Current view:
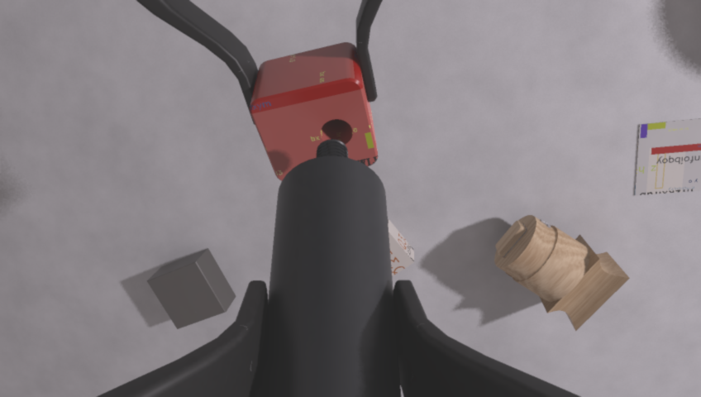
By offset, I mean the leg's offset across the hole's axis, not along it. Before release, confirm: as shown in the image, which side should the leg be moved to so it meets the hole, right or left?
Right
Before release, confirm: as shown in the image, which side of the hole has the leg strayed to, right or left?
Left
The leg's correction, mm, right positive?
2 mm
